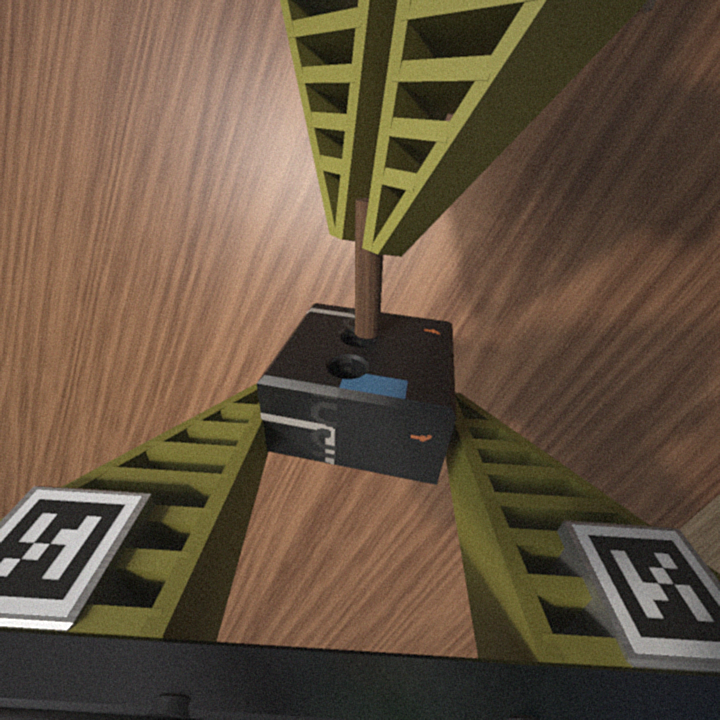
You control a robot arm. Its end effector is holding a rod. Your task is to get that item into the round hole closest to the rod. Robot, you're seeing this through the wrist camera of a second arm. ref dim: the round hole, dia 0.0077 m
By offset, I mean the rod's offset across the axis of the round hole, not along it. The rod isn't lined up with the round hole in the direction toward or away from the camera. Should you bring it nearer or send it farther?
Nearer
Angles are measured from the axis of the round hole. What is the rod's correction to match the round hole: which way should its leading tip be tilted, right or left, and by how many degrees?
Left, 3 degrees
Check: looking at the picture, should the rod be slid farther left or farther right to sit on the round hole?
Farther left
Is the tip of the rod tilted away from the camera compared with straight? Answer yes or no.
no
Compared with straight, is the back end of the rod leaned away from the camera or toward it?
Away from the camera
